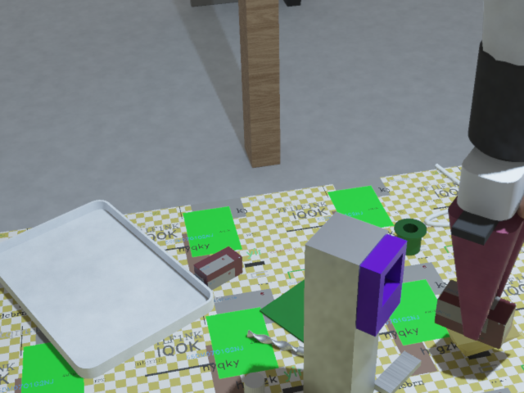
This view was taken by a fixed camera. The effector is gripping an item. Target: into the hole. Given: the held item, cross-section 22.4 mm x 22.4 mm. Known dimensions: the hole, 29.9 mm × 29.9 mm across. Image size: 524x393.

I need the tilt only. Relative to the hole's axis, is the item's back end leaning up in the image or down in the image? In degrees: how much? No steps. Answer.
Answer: 0°
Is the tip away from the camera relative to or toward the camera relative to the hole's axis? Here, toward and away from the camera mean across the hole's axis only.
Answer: Toward
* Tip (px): (441, 300)
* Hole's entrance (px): (392, 279)
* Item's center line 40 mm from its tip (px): (499, 323)
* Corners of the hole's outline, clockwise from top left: (403, 252), (399, 283), (382, 307), (384, 275)
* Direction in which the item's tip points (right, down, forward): [-0.83, -0.30, 0.46]
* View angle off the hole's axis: 74°
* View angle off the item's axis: 77°
